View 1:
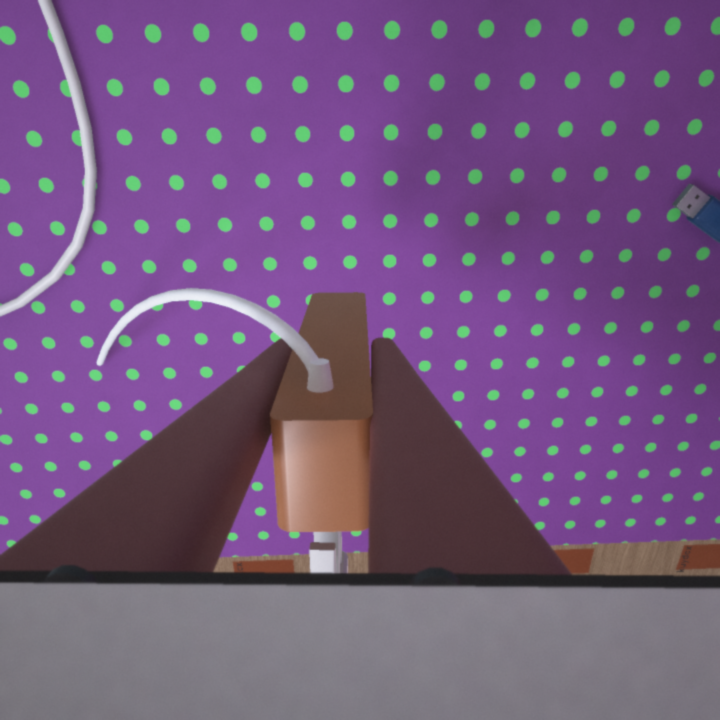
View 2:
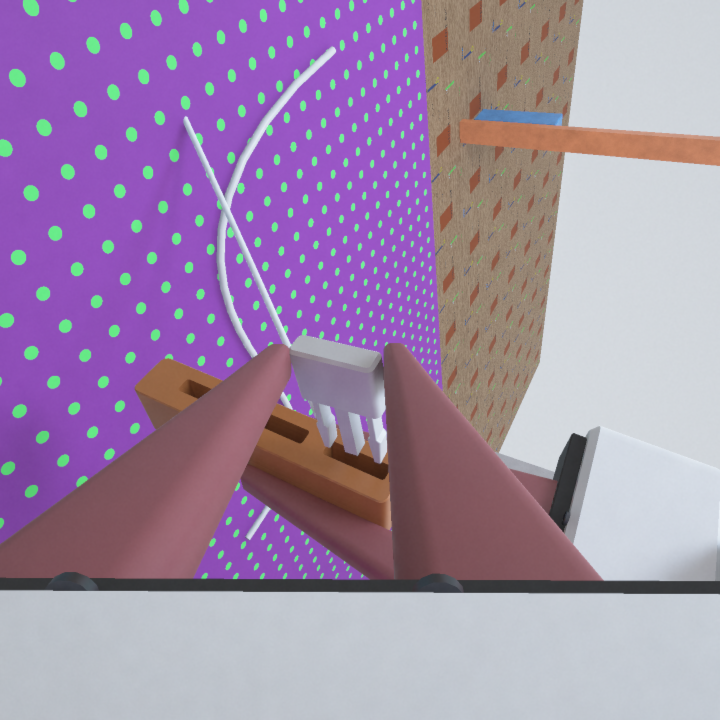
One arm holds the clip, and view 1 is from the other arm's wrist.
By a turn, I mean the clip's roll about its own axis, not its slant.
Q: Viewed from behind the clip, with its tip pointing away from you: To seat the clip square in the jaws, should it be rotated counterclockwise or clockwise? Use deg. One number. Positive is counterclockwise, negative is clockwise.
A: 25
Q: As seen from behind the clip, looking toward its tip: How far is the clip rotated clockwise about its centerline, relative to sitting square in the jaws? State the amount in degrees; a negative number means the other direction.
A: 25
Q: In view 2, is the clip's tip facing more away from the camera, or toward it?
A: Away
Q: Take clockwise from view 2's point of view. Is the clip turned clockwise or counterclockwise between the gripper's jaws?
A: Clockwise
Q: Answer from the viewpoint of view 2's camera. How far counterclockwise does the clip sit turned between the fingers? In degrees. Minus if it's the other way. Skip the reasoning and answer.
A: -25
